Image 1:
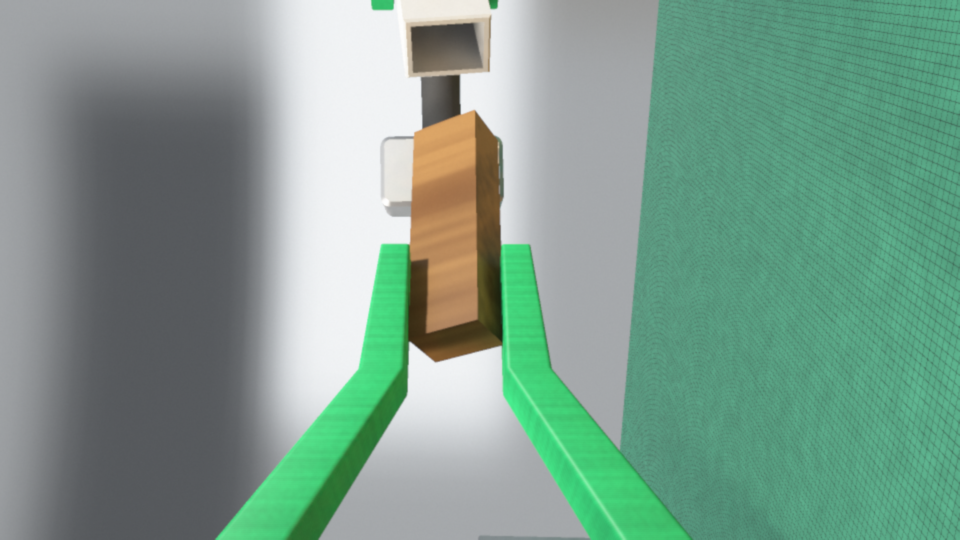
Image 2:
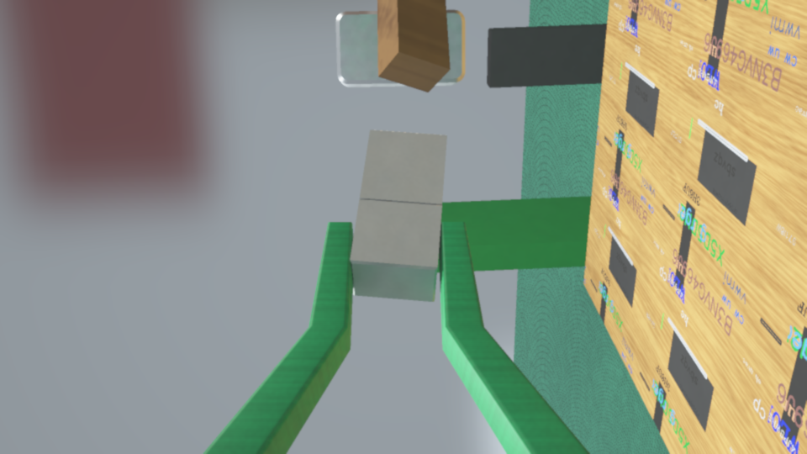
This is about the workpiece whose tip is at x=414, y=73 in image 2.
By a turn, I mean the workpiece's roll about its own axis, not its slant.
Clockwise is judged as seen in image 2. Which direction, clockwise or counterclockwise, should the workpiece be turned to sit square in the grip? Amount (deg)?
29 degrees counterclockwise
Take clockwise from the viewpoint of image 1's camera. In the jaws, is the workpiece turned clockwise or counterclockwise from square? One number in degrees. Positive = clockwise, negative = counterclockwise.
-29
